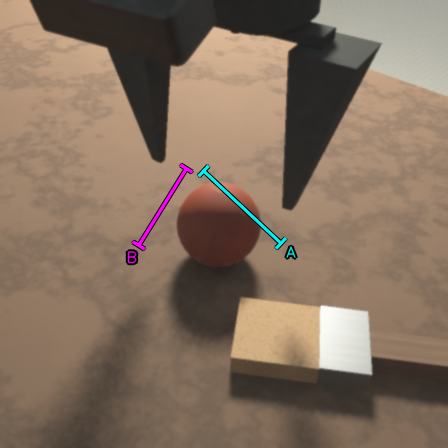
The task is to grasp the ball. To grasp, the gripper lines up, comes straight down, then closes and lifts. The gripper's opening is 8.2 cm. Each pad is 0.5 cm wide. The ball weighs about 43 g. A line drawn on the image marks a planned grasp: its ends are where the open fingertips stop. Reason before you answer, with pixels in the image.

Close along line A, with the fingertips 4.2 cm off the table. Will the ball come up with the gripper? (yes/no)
Open fingertips: [203, 171] and [280, 243]
Way in: clear.
The fingers overlap it by 0.8 cm from their tips.
They meet a corner or a slope.
That's too steep for friction to hold.
Answer: no
